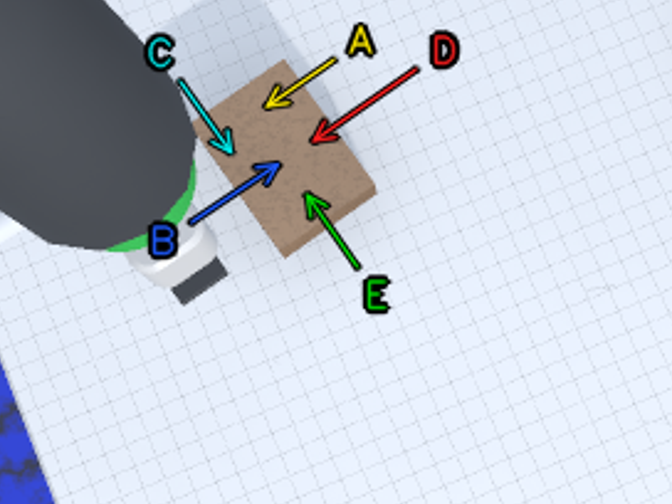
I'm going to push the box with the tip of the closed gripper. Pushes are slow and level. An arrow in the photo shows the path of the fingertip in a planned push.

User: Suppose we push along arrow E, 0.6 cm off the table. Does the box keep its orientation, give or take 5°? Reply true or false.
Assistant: true
